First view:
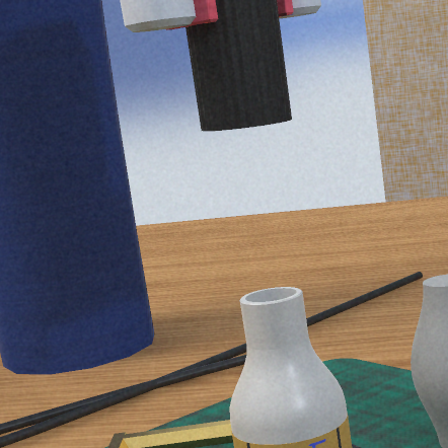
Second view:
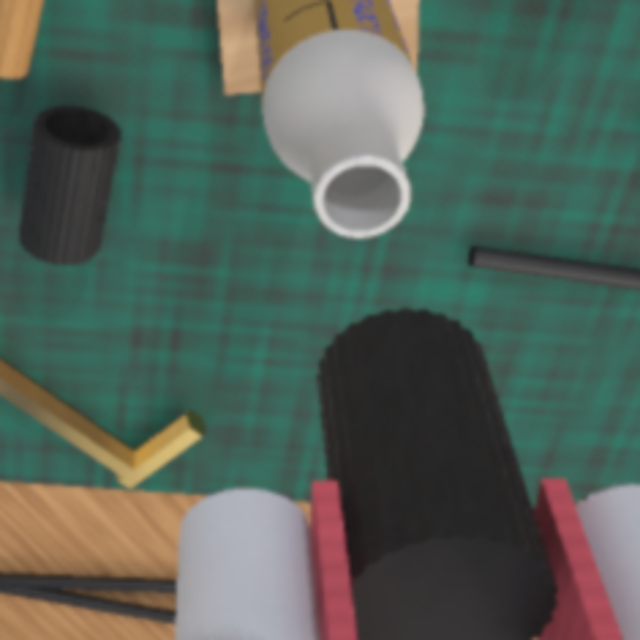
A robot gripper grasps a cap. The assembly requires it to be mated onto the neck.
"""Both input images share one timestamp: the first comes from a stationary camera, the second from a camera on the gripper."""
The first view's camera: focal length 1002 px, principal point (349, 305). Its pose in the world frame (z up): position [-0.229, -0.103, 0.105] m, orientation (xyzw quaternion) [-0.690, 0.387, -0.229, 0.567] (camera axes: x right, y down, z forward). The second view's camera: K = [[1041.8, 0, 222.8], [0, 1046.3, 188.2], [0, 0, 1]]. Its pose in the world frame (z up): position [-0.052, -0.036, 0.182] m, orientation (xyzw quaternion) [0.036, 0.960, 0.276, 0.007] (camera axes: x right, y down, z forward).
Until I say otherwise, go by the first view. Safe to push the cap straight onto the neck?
Yes. It's lined up and straight, so guide it straight on.
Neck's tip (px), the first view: (270, 294)
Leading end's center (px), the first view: (246, 124)
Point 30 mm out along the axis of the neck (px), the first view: (251, 163)
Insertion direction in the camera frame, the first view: [0.12, 0.96, 0.25]
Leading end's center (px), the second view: (400, 374)
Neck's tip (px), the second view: (362, 198)
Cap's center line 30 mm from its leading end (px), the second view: (446, 595)
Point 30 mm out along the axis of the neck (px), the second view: (391, 329)
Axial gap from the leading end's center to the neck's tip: 38.3 mm
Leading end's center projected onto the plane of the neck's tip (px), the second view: (362, 197)
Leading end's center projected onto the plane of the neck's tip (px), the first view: (271, 294)
